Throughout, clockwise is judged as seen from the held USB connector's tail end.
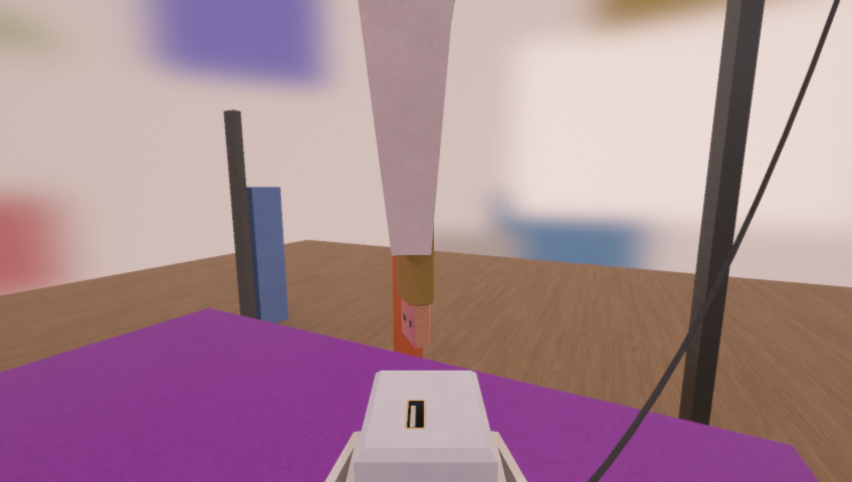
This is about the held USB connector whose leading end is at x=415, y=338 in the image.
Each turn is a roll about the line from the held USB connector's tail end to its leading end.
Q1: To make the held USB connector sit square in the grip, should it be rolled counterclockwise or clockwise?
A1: Clockwise
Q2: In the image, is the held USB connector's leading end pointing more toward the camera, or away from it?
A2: Away
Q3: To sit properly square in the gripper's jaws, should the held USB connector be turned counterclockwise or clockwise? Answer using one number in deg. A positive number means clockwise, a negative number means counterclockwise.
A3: +21
